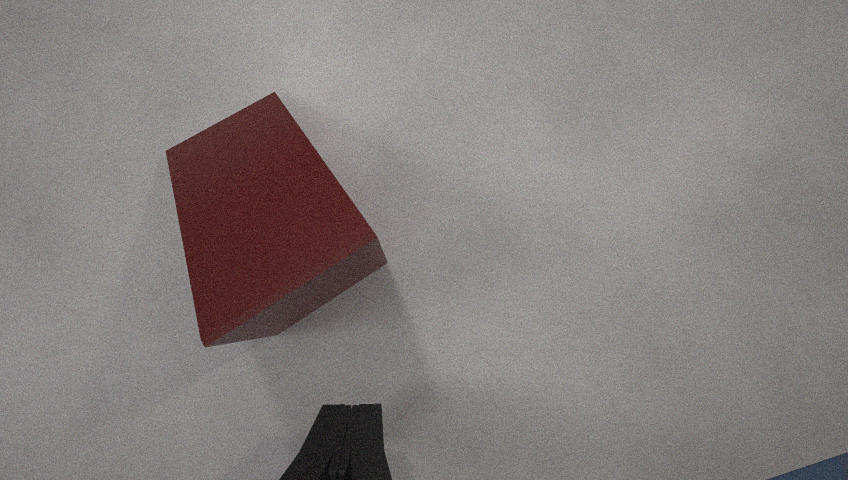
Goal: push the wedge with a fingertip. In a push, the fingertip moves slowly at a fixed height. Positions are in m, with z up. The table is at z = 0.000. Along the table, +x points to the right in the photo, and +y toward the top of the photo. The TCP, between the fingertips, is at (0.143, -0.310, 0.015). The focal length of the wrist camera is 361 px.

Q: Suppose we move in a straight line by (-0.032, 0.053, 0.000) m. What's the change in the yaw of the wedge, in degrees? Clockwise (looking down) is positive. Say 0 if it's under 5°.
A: 25

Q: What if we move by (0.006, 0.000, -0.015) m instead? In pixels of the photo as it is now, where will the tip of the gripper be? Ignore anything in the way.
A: (376, 416)

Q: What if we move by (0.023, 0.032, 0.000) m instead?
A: (428, 322)

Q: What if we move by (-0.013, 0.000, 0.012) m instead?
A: (298, 444)

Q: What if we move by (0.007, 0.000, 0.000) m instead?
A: (374, 429)
